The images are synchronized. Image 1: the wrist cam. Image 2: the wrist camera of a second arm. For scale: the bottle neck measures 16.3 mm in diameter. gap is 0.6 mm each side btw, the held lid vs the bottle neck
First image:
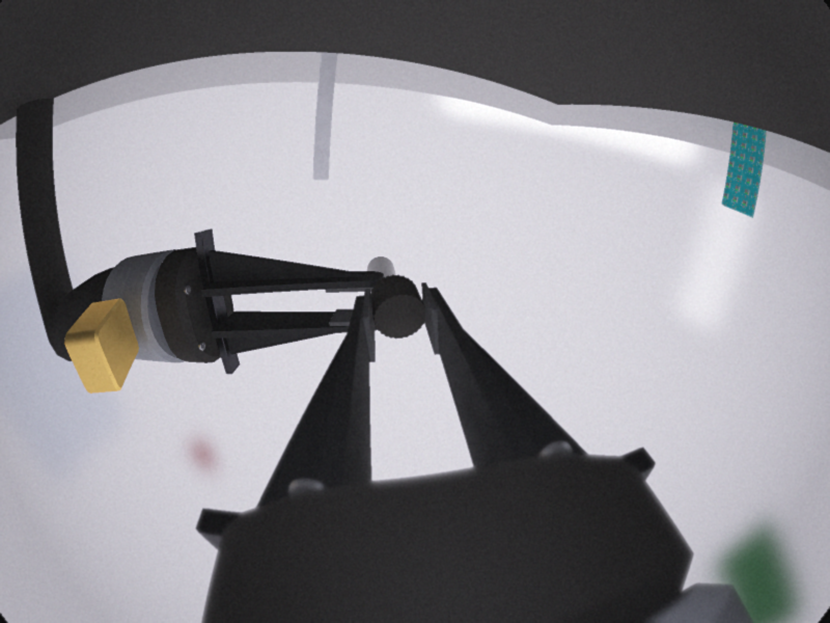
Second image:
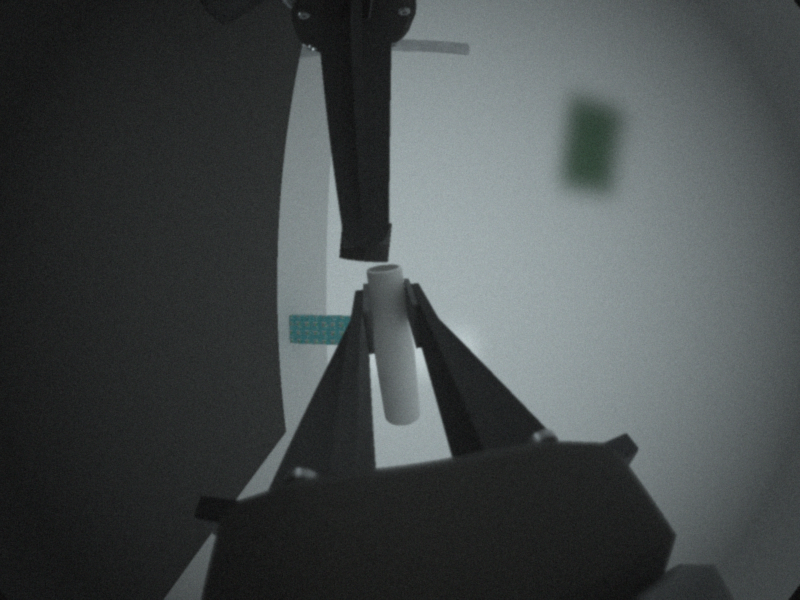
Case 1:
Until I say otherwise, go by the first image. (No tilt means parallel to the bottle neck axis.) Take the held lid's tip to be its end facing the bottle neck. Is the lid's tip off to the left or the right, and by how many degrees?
The left, 4°
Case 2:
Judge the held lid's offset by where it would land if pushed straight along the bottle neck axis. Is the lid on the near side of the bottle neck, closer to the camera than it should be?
Yes
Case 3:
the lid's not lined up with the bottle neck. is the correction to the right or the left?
to the left
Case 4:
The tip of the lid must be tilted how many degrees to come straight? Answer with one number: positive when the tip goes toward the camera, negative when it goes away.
-13°
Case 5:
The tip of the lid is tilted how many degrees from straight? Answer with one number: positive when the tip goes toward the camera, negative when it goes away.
+13°
